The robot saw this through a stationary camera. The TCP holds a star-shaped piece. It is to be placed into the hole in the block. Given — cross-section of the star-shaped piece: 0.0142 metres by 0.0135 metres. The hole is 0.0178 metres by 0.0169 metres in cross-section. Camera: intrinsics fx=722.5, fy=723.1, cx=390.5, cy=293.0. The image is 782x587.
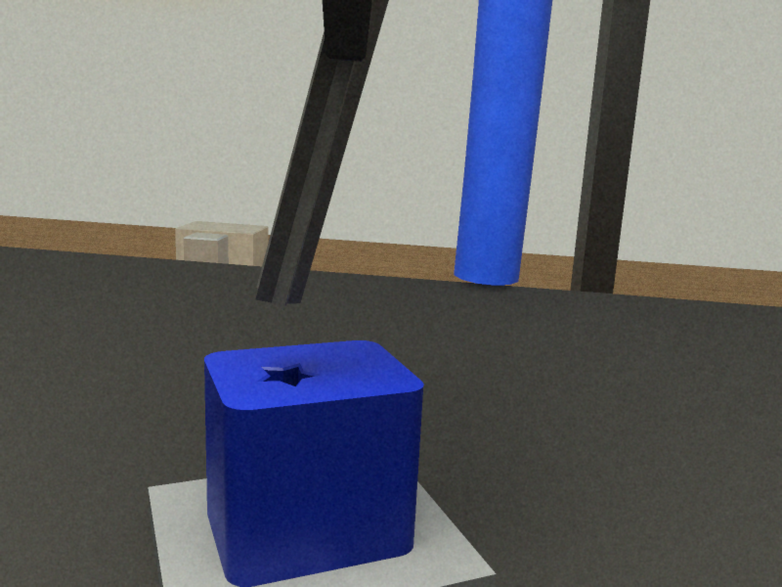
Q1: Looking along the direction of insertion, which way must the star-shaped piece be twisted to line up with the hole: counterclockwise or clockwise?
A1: clockwise

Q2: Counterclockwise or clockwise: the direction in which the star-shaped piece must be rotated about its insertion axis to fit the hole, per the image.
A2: clockwise

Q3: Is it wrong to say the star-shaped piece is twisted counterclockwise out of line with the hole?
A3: No

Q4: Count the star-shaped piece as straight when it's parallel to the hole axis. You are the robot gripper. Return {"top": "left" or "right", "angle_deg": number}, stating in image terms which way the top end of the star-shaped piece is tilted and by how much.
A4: {"top": "right", "angle_deg": 14}

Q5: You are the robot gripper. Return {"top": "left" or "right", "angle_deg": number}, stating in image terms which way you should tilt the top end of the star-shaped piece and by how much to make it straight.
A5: {"top": "left", "angle_deg": 14}

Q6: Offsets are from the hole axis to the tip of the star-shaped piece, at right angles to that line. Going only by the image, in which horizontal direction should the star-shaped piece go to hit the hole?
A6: Rightward

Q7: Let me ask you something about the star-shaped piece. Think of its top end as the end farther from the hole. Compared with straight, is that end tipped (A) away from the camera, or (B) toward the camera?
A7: B

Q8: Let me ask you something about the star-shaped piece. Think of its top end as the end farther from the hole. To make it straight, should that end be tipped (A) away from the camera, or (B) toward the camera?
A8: A
